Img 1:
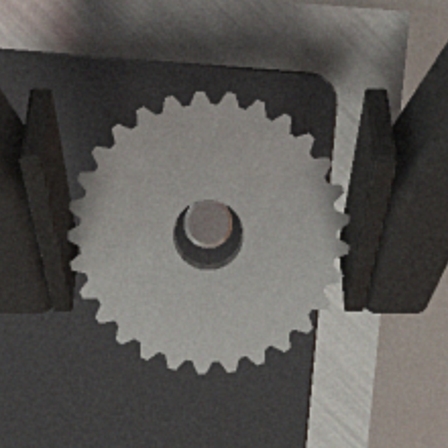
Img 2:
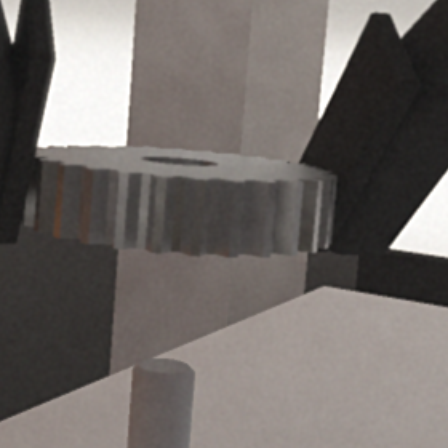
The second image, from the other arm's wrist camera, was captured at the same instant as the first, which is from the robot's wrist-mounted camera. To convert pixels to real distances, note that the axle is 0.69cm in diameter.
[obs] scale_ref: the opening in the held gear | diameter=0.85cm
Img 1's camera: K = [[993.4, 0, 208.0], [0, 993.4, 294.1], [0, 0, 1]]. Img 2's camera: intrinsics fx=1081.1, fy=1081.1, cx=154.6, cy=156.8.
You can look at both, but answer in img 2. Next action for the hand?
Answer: It's lined up and straight, so slide it straight on.
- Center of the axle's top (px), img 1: [208, 223]
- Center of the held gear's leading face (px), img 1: [208, 231]
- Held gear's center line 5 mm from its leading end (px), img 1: [208, 233]
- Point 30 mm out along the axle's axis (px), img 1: [208, 239]
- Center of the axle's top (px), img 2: [164, 365]
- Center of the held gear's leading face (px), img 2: [174, 227]
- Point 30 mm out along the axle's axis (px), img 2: [184, 93]
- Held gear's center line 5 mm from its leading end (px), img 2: [177, 181]
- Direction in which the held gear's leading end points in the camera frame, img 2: [-0.07, 0.99, 0.09]
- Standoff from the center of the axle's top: 15.4 mm
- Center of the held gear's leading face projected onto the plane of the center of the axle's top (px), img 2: [164, 365]
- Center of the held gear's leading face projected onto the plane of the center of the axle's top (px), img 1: [208, 223]
